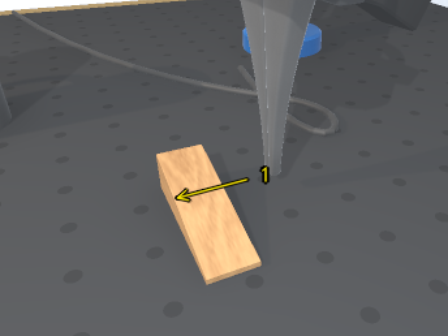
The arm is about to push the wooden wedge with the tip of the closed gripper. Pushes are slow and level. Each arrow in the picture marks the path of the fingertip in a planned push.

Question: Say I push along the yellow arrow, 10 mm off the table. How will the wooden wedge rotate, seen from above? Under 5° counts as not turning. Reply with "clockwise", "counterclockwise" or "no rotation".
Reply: counterclockwise
